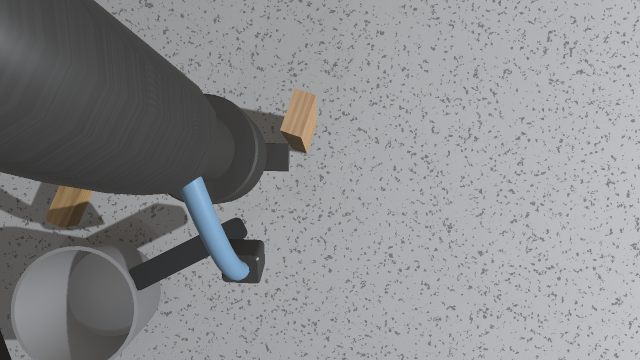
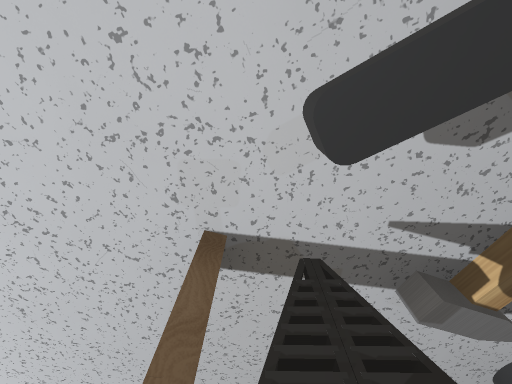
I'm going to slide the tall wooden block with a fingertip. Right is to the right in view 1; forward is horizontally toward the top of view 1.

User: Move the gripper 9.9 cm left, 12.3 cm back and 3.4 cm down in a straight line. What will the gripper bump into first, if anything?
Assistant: The pan
